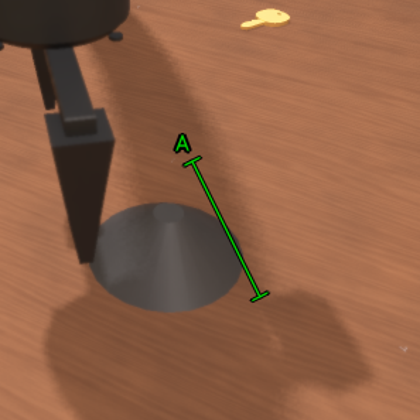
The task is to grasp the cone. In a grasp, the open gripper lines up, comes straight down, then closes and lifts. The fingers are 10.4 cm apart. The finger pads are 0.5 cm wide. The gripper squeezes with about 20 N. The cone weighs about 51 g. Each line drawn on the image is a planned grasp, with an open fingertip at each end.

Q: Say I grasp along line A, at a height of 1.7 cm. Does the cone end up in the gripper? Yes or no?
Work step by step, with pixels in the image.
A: Open fingertips: (192, 161) and (259, 296)
Way in: clear.
Between the pads: nothing. They close 0.5 cm short of it.
Answer: No
